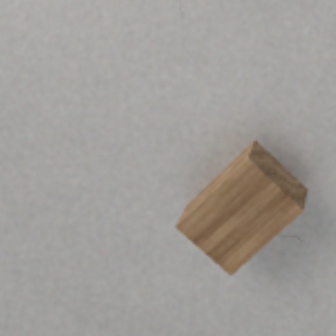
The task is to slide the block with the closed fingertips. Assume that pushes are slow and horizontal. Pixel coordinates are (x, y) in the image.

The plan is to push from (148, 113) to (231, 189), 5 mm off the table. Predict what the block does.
It slides along with almost no turn.
